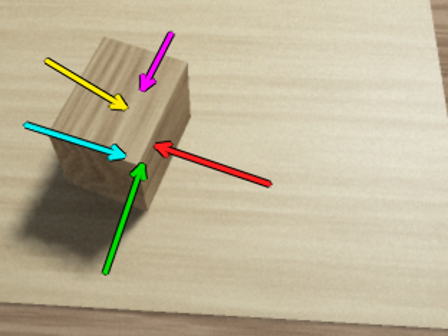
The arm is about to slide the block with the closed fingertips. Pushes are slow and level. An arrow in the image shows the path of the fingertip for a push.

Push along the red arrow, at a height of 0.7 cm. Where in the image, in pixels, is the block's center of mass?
(125, 124)

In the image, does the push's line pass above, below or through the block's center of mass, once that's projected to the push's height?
Through it

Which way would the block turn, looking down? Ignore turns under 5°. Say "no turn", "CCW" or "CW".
no turn
